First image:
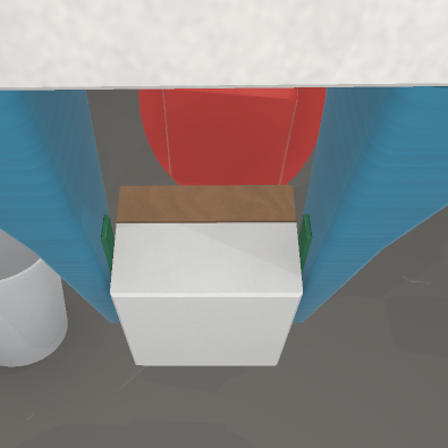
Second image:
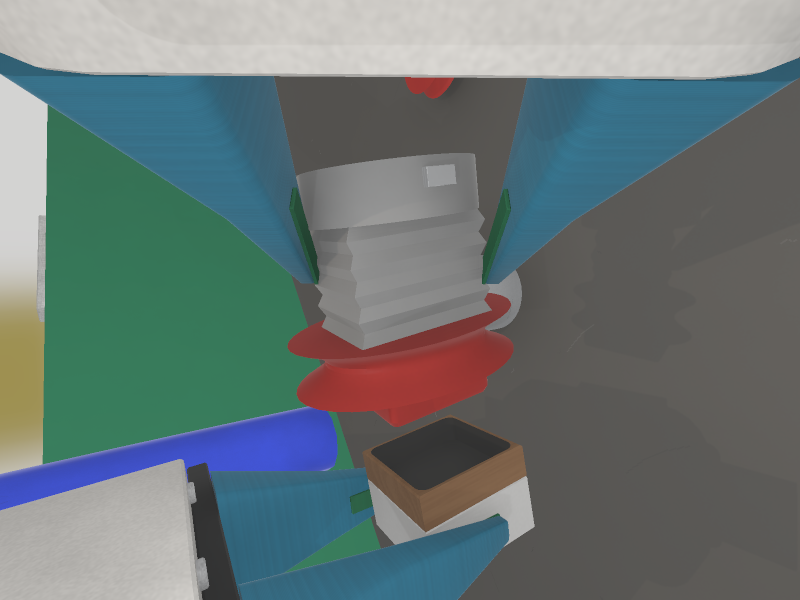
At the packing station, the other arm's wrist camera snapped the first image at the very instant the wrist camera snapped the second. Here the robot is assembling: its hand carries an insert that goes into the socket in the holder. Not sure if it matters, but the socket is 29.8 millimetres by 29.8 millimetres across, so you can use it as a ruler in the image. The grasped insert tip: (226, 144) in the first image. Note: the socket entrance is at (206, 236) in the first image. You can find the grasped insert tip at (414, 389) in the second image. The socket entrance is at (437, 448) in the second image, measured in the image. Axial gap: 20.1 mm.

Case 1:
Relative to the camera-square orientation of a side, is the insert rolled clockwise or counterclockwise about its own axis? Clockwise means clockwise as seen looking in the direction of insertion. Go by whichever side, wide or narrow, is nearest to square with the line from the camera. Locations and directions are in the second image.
counterclockwise
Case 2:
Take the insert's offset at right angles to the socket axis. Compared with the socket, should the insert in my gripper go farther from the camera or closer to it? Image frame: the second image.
It should go farther from the camera.
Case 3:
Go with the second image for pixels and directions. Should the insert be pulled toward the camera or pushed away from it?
pushed
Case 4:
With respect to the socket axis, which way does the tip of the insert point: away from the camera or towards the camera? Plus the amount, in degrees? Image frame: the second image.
away, 6°
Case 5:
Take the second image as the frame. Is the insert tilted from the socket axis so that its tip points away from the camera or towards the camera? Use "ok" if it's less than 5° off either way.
away
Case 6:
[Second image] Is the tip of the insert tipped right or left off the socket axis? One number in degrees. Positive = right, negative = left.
-3
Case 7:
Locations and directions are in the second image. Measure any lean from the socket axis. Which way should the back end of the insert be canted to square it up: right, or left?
It should be canted left.
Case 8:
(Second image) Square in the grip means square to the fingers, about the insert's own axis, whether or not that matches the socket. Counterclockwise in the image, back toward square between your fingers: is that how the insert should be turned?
No
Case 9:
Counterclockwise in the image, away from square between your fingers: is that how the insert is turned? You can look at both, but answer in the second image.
Yes
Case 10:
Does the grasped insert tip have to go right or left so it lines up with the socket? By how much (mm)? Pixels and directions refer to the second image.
right, 3 mm
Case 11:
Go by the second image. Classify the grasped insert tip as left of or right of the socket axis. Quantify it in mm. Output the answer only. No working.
left, 3 mm
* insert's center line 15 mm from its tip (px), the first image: (233, 97)
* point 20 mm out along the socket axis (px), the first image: (206, 166)
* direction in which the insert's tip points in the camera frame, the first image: [-0.13, 0.90, -0.41]
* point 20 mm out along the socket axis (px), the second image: (425, 379)
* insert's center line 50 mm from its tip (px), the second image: (389, 190)
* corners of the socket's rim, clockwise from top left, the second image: (367, 450), (449, 415), (515, 445), (421, 493)
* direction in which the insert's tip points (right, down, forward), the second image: [0.12, 0.97, 0.23]
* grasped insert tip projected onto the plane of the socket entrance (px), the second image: (427, 462)
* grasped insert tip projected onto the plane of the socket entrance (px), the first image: (227, 217)
